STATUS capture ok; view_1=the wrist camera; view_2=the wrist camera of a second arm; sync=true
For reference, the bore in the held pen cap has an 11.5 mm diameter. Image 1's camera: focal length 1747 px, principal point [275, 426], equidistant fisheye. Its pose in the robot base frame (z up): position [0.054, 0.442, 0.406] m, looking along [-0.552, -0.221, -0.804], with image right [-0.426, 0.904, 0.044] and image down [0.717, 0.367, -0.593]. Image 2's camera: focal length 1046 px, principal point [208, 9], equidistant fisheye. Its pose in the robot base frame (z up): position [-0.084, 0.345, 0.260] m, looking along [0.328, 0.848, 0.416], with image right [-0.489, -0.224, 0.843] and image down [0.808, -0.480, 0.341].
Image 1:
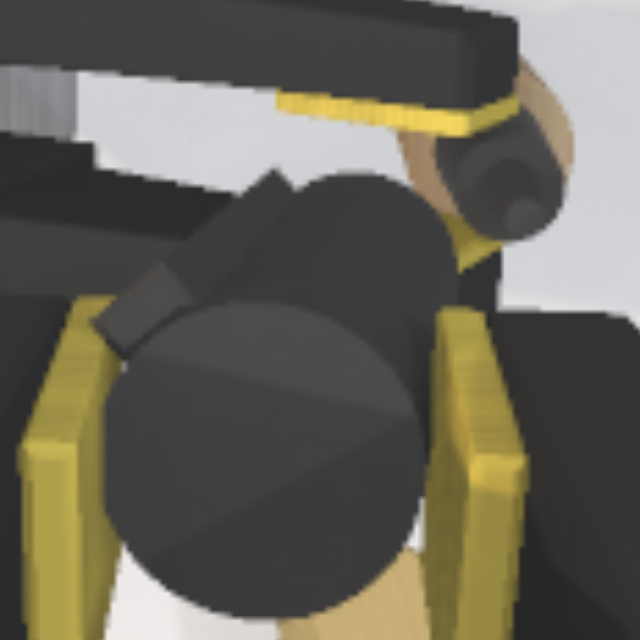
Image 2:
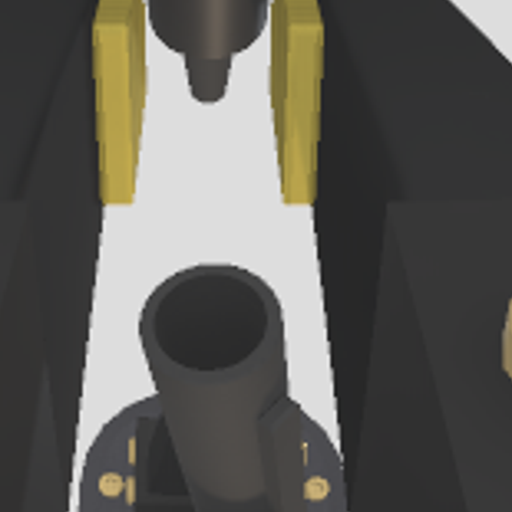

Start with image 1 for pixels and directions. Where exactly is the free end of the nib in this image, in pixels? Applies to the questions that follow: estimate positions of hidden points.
[525, 218]

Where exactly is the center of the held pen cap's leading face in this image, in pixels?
[356, 271]

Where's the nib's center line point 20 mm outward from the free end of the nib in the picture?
[560, 285]

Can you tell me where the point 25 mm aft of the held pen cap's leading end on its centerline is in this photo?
[319, 344]

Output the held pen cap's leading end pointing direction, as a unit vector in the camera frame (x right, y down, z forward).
[0.13, -0.26, 0.96]

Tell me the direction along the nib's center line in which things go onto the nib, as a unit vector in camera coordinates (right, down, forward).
[0.01, -0.36, 0.93]

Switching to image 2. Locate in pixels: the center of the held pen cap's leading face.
[210, 321]

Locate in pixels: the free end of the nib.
[208, 89]

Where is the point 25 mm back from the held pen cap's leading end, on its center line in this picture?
[230, 423]

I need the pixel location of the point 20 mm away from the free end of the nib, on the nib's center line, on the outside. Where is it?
[208, 198]

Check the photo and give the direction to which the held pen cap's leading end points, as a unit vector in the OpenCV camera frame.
[-0.10, -0.74, -0.67]

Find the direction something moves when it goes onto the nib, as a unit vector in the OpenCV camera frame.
[0.00, -0.65, -0.76]

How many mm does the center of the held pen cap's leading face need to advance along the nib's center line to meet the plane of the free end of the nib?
19.8 mm

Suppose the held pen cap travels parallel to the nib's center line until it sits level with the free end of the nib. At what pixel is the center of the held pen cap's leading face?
[210, 227]

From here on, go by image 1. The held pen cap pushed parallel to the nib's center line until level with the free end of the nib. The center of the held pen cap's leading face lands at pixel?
[348, 206]

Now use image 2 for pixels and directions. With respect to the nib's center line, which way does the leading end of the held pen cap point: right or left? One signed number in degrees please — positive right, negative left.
-6

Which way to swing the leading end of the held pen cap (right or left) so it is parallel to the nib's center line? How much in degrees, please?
6° right

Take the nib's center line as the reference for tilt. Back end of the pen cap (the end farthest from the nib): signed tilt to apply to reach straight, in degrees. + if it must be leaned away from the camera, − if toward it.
7°

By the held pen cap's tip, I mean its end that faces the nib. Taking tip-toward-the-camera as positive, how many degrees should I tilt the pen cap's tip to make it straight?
7 degrees

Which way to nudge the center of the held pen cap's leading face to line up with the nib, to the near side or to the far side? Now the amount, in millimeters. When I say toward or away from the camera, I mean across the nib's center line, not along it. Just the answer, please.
14.7 mm to the far side

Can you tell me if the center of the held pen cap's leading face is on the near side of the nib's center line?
Yes
